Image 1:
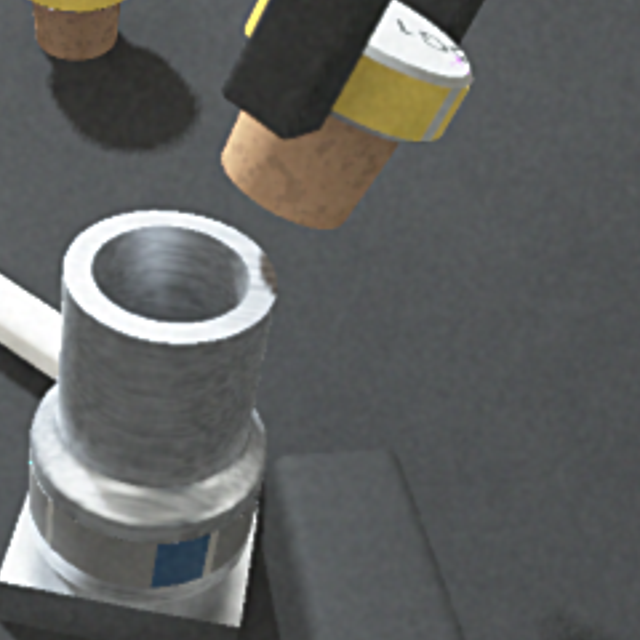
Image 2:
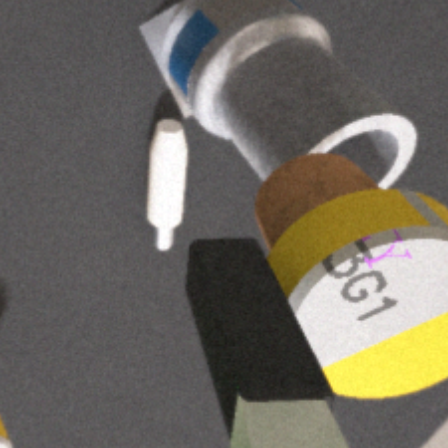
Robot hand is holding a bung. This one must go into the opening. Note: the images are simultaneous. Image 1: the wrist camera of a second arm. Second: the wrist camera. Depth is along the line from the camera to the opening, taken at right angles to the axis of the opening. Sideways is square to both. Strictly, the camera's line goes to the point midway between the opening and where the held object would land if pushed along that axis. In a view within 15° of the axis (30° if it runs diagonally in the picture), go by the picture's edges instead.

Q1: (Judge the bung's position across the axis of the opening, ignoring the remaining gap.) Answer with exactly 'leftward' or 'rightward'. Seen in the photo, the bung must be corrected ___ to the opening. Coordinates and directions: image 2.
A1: rightward
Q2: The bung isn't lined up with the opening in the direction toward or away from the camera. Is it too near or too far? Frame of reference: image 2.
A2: Too near
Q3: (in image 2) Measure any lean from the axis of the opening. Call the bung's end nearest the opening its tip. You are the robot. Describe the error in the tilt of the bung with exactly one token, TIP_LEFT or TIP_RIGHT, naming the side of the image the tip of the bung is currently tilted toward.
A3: TIP_RIGHT
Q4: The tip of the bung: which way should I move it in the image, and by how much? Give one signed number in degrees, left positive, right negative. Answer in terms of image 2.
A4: 2°
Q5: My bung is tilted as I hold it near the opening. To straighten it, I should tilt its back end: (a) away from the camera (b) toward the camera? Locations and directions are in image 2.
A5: a
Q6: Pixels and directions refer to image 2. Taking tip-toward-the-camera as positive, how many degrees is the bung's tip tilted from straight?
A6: -19 degrees
